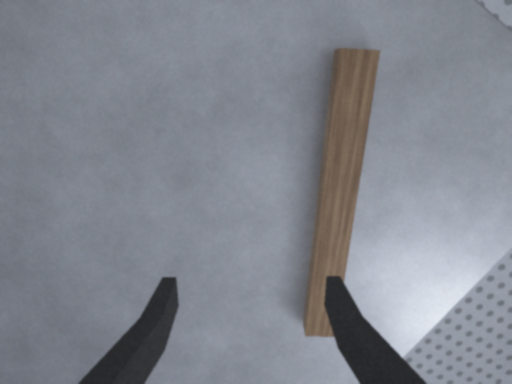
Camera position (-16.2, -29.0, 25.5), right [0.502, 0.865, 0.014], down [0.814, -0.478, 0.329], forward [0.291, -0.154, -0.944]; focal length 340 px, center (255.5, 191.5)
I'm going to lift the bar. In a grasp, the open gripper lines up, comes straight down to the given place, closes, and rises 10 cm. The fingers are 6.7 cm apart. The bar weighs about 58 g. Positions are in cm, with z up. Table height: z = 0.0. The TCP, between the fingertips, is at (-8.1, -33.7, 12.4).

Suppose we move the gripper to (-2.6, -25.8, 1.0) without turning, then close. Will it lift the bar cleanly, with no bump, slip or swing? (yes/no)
no

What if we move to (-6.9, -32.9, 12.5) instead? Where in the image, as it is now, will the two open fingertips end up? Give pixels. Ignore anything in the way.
(206, 303) and (351, 302)

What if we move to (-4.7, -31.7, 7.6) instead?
(252, 270) and (362, 269)

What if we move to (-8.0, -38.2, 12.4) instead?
(99, 333) and (241, 332)

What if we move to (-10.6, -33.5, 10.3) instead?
(159, 226) and (296, 225)

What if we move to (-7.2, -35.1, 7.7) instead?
(182, 265) and (294, 264)

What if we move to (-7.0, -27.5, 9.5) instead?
(301, 220) and (430, 219)

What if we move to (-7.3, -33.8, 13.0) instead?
(183, 312) and (333, 311)

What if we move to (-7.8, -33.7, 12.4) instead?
(180, 296) and (327, 294)
